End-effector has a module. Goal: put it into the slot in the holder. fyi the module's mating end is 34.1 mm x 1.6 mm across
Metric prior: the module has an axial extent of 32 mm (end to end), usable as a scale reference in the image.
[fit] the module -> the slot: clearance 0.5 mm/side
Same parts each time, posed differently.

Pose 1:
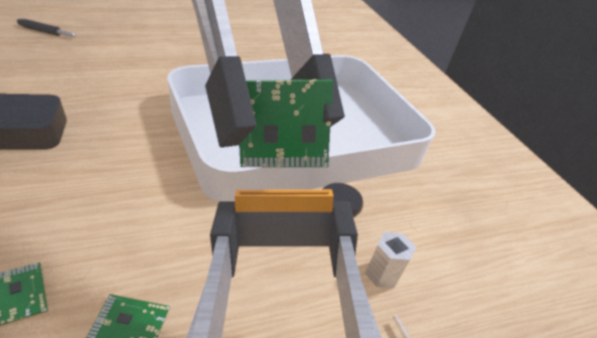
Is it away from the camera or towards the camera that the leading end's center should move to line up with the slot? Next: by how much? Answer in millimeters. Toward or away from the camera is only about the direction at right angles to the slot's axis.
0 mm
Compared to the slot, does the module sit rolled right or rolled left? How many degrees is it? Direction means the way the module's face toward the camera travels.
0°
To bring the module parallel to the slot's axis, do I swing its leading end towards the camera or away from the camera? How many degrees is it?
0°
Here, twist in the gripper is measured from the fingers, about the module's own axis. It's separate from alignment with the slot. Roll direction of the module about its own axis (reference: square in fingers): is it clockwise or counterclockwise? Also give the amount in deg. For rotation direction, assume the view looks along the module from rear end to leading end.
27° clockwise
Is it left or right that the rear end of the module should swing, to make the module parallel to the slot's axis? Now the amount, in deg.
0°
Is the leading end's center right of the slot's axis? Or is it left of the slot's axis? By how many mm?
0 mm
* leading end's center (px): [284, 166]
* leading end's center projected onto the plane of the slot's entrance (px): [284, 192]

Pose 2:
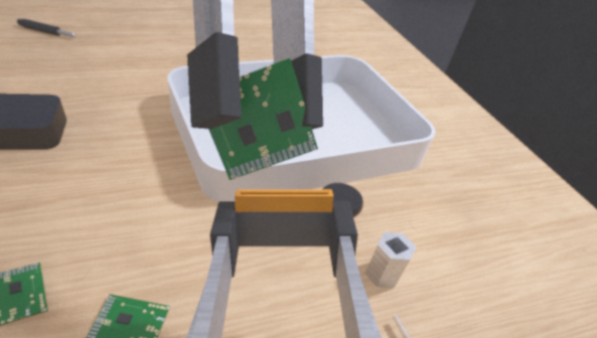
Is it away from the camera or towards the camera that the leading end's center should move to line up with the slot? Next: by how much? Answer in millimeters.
9 mm away
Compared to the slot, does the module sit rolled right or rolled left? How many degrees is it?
3° right
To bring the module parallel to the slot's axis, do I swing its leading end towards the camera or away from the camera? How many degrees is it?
7° away
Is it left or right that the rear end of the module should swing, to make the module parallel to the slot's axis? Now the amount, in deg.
19° right
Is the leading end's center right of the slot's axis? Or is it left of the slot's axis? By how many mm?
4 mm left
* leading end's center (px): [273, 164]
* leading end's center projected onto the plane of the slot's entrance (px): [274, 202]
